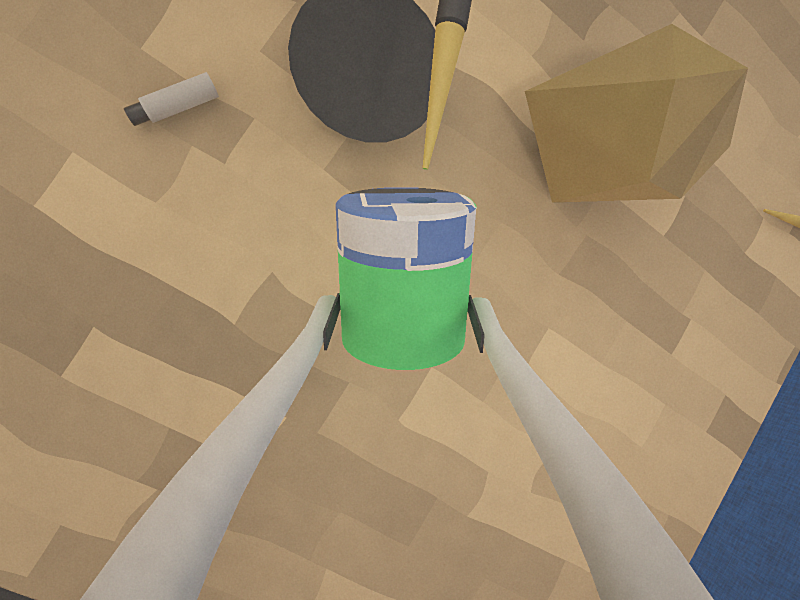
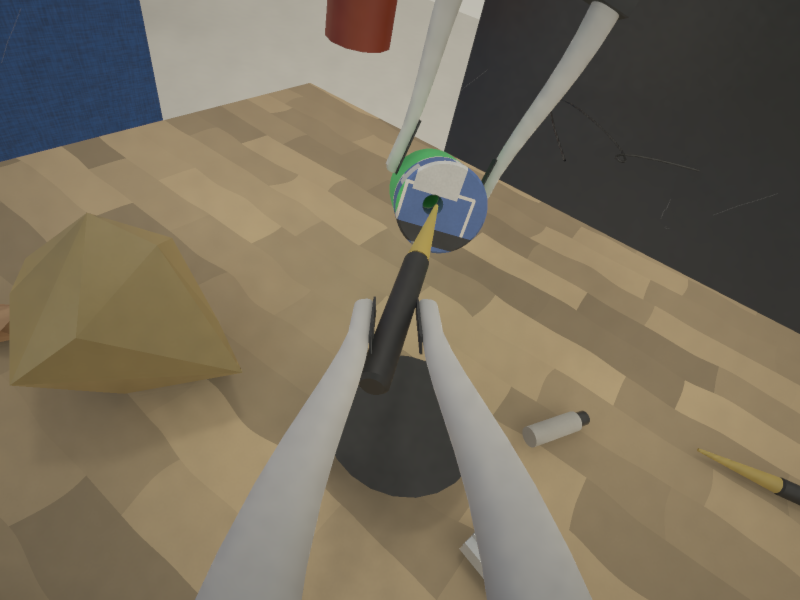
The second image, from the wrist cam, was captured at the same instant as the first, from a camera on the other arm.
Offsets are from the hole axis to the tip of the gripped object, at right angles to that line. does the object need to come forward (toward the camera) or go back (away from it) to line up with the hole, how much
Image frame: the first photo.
back, 1.2 mm

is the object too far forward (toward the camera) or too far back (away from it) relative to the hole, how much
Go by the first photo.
too far forward, 1.2 mm

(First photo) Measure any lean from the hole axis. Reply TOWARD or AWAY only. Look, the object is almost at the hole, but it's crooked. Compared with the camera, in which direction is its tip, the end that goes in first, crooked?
TOWARD

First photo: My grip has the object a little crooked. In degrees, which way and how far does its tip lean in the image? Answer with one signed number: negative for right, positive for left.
8.3°

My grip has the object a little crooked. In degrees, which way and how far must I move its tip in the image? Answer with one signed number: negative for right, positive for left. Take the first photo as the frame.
-8.3°
